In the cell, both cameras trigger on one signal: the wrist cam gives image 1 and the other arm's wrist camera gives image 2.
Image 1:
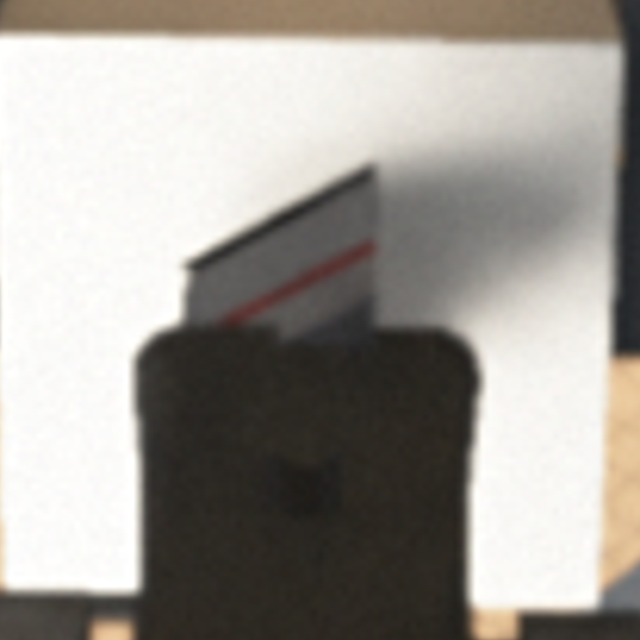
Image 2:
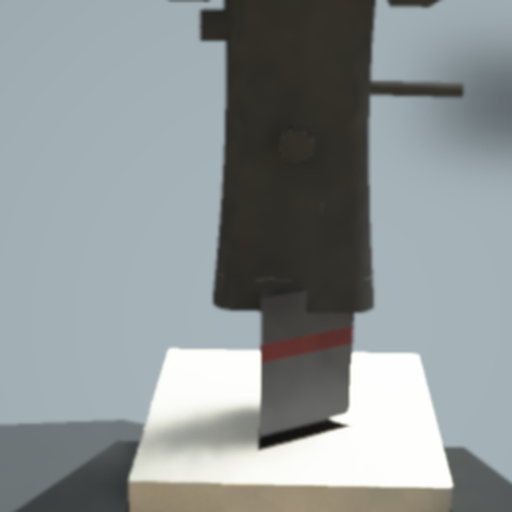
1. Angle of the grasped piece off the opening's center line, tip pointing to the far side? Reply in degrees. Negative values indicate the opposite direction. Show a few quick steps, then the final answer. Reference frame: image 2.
Tip at (291, 413)
50 mm back along its center line: (299, 36)
If it were straight, that would be at (299, 36)
The difference has a component of 0.2 px to the far side
At about 0.96 px/mm, that's 0.2 / 0.96 = 0.2 mm
Its rear end leans asin(0.2 / 50) = 0° that way
=> 0

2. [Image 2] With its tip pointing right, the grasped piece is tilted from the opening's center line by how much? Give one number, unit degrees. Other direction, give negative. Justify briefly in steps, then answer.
Tip at (291, 413)
50 mm back along its center line: (299, 36)
If it were straight, that would be at (299, 36)
The difference has a component of 0.1 px left
At about 8.46 px/mm, that's 0.1 / 8.46 = 0.0 mm
Its rear end leans asin(0.0 / 50) = 0° that way
=> 0
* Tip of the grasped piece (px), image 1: (307, 276)
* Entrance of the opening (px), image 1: (306, 266)
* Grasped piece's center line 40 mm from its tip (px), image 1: (304, 569)
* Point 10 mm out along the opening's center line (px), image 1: (306, 327)
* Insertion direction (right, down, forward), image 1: [0.00, -0.35, 0.94]
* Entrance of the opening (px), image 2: (291, 424)
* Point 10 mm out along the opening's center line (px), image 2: (292, 358)
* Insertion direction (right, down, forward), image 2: [-0.03, 0.93, 0.38]
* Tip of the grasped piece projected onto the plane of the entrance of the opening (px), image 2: (290, 424)
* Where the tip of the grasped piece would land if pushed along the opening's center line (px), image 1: (307, 265)

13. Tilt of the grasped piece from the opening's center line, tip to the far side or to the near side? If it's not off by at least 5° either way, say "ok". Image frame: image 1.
ok
